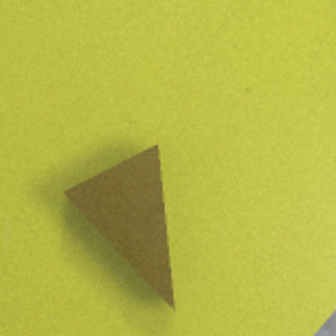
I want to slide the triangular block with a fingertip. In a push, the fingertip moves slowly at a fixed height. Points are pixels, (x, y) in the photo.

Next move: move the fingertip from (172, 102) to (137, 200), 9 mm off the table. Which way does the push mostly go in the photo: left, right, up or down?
down

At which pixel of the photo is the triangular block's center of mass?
(132, 218)

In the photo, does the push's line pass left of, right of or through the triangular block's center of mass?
Through it

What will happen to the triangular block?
It slides along with almost no turn.
